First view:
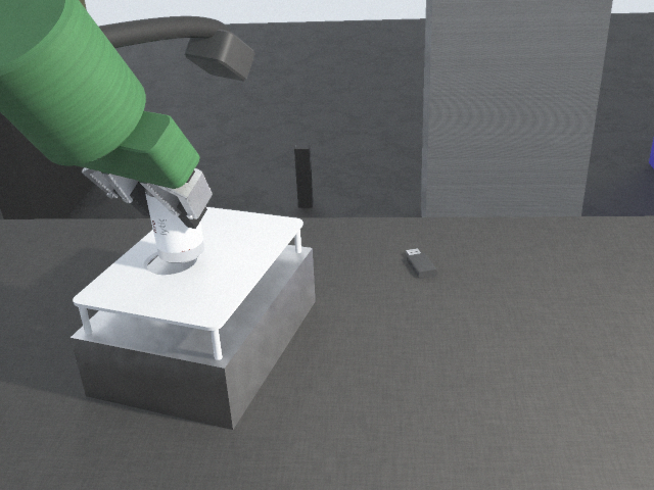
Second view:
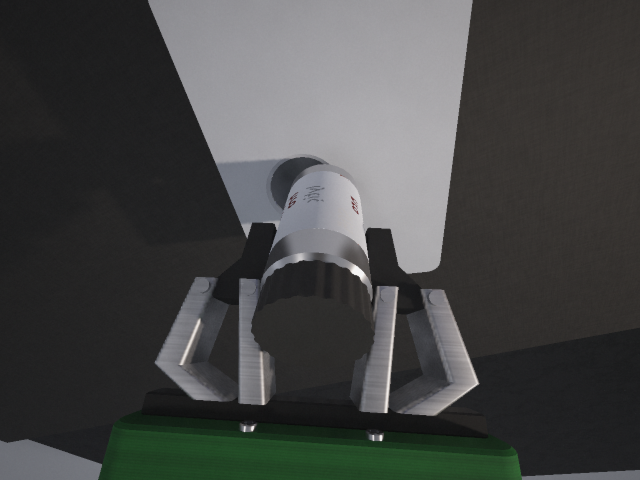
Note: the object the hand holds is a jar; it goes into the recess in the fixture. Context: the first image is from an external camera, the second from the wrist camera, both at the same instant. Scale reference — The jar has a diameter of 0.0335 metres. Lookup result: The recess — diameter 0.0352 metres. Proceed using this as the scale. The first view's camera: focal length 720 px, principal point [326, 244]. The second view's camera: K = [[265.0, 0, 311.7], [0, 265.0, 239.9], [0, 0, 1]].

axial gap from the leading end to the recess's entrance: 8 mm
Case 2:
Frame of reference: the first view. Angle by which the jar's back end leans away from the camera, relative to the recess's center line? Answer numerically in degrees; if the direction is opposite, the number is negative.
1
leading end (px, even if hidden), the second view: [324, 195]
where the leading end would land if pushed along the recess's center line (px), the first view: [183, 263]
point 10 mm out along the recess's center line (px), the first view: [168, 249]
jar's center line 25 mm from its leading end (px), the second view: [322, 223]
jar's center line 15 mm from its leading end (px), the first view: [178, 235]
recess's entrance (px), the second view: [303, 191]
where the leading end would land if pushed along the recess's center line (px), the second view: [324, 188]
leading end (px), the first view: [182, 253]
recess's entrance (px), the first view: [170, 261]
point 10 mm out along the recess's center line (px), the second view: [302, 200]
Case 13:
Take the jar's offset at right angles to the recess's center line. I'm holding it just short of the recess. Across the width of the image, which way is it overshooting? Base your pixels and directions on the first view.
To the right.
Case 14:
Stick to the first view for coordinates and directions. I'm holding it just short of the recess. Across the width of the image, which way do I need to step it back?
To the left.
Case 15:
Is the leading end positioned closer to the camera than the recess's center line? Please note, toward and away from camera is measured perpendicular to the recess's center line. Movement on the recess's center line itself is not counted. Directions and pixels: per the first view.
yes
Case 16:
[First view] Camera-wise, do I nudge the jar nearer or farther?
farther
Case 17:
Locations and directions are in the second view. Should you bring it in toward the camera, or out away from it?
Out away from it
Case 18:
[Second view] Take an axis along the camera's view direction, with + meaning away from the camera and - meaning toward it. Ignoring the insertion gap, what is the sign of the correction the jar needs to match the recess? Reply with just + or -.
+
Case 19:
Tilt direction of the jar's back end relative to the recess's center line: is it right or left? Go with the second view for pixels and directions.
left
